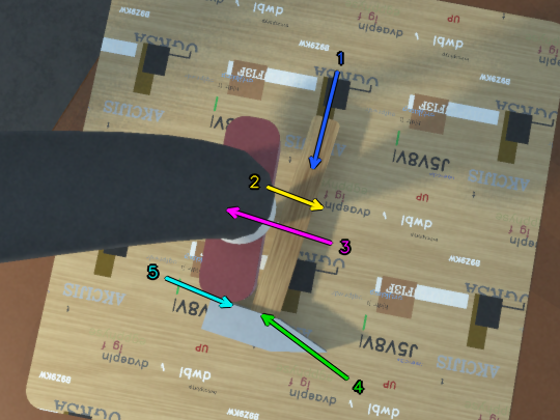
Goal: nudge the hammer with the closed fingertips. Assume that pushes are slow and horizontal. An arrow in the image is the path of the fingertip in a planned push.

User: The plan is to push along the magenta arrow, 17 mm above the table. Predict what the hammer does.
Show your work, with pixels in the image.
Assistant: The push goes from (330, 243) to (228, 210).
In the image, it goes mostly left.
The center of mass is at (259, 316).
The push's line passes above the center of mass.
Pushing left, above the center of mass, turns it counterclockwise.
Answer: It slides, and turns counterclockwise by about 45° (seen from above).
